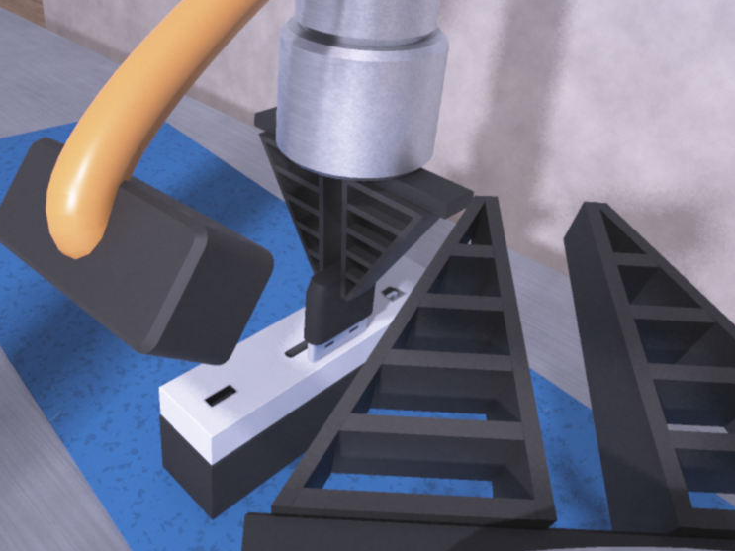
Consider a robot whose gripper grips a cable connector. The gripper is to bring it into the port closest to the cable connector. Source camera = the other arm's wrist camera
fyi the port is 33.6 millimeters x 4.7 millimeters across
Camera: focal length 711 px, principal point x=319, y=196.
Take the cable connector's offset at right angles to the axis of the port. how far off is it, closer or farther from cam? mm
closer, 4 mm
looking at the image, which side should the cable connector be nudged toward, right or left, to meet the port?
left
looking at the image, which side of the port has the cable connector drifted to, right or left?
right
